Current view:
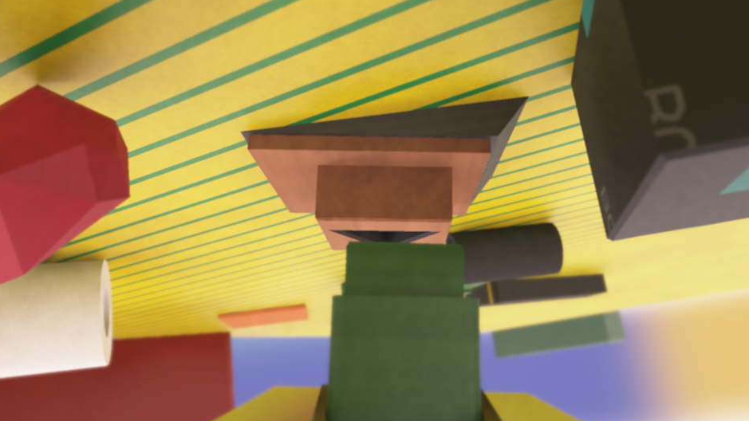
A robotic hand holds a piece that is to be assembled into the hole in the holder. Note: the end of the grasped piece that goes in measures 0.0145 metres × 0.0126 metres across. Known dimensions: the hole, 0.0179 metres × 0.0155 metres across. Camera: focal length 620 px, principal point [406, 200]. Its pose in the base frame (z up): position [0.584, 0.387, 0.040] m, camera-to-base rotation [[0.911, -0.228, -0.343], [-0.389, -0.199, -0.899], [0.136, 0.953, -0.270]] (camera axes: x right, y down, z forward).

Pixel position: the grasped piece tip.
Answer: [403, 248]
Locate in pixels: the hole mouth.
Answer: [385, 237]
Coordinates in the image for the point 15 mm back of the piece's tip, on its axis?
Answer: [401, 367]
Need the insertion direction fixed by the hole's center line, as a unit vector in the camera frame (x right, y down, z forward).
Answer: [0.01, -0.96, 0.27]
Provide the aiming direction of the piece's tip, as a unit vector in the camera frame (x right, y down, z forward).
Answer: [0.01, -0.96, 0.27]
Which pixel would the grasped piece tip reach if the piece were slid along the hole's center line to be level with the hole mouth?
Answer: [404, 188]
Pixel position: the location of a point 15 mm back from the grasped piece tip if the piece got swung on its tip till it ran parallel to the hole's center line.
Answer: [401, 367]
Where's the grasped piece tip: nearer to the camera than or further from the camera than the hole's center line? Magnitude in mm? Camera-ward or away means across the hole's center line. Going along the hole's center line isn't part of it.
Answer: 30.9 mm nearer
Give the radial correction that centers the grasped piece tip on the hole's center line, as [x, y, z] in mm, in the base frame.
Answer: [-15.3, -27.0, -0.5]
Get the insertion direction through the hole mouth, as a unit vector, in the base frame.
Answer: [0.14, -0.06, -0.99]
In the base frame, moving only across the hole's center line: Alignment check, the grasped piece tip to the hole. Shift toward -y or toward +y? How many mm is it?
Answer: 27.0 mm -y
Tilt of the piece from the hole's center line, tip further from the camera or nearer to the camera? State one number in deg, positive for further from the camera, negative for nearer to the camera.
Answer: -0.4
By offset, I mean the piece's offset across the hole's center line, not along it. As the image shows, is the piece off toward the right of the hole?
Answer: Yes
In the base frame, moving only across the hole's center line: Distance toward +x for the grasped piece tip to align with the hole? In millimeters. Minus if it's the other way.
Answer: -15.3
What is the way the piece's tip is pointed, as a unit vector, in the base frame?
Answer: [0.14, -0.05, -0.99]
